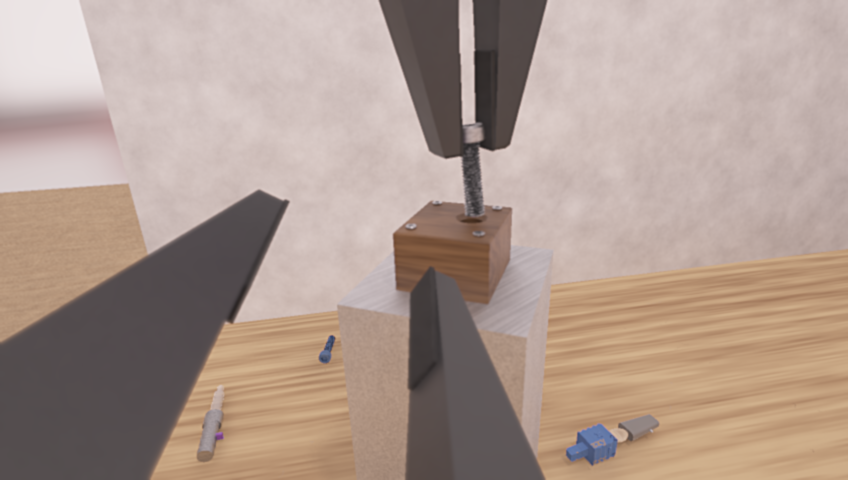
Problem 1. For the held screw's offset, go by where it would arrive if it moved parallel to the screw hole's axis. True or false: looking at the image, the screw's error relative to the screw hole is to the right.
True

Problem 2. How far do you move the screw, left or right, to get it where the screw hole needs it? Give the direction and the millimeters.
1 mm left

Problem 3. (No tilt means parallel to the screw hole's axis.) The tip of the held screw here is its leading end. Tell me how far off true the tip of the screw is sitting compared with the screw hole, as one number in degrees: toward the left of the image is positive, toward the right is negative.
-5°

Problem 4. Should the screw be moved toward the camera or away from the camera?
away from the camera

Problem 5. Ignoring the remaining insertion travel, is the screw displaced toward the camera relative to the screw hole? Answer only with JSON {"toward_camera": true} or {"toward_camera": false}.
{"toward_camera": true}

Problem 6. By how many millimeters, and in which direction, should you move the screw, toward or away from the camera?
2 mm away from the camera
